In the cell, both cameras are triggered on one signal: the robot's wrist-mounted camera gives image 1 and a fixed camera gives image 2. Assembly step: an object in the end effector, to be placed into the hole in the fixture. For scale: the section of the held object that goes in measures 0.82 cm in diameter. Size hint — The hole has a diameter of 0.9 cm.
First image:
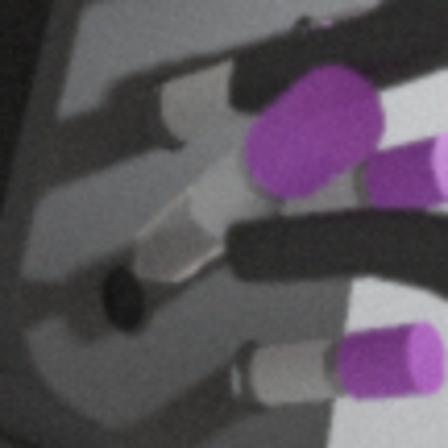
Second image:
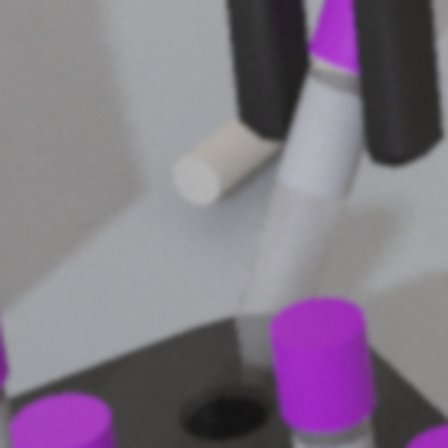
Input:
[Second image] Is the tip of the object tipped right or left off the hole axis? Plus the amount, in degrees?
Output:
24° left
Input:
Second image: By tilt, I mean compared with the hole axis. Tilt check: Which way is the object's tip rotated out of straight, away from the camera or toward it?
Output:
The tip is rotated 12° toward the camera.
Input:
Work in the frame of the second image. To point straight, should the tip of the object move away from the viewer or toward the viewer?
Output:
away
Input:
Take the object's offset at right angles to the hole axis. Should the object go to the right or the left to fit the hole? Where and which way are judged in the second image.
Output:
It should go to the left.
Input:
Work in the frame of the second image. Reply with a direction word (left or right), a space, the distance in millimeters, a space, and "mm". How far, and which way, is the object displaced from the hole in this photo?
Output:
right 3 mm
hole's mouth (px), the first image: x=128, y=297
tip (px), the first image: x=141, y=269
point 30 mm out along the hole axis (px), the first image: x=321, y=261
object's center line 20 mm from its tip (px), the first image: x=207, y=217
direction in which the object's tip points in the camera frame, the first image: [-0.24, 0.22, 0.95]
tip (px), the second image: x=252, y=380
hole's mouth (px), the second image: x=226, y=412
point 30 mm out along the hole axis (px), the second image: x=191, y=187
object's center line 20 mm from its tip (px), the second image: x=303, y=217
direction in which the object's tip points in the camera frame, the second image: [-0.32, 0.92, 0.24]
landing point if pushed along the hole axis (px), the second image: x=257, y=411
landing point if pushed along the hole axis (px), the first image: x=117, y=274
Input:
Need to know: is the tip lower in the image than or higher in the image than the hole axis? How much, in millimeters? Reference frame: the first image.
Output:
3 mm higher
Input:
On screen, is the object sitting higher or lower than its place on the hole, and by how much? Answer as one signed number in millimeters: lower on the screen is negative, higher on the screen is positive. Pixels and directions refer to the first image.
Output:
+3 mm
